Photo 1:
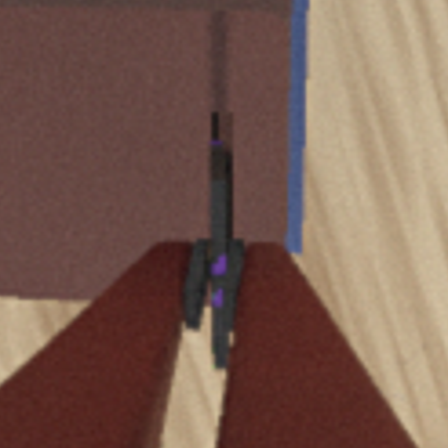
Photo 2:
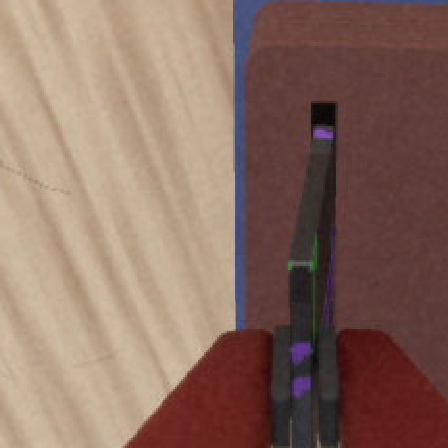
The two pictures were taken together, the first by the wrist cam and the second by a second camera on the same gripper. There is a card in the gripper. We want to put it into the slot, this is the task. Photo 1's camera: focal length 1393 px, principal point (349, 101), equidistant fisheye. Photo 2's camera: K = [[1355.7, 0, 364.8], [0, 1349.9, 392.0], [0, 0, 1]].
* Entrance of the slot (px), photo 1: (222, 191)
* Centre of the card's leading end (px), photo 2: (324, 223)
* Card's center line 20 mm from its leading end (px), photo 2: (311, 310)
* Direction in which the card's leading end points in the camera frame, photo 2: [0.04, -0.55, 0.83]
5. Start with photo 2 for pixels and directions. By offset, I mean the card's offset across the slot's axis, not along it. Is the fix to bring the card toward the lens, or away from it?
Away from the lens, 1.1 mm.
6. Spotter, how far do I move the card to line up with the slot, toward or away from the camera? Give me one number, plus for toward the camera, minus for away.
-1.1 mm
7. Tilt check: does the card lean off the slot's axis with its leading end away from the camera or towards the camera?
Towards
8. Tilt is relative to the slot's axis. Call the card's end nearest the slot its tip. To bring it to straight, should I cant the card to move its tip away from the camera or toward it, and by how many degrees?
Tip away from the camera, 8.1°
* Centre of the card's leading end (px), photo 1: (216, 223)
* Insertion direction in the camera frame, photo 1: [-0.02, -0.26, 0.97]
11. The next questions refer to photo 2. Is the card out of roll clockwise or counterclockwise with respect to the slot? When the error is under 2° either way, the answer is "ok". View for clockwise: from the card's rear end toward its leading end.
ok
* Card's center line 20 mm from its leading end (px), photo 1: (218, 254)
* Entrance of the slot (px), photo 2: (322, 204)
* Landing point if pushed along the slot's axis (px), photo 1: (221, 198)
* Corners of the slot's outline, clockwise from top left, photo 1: (212, 111), (233, 112), (232, 268), (211, 267)
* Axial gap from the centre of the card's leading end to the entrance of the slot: 0.0109 m
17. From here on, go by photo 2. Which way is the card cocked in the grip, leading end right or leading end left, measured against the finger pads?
Right
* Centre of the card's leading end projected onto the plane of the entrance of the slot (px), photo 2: (323, 194)
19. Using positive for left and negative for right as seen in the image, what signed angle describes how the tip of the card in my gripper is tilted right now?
-5.2°
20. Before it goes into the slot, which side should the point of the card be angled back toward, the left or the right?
It should be angled back toward the left.
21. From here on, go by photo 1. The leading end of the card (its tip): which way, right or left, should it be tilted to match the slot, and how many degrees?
Right, 3.0°
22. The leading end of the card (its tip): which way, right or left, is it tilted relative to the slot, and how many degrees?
Left, 3.0°
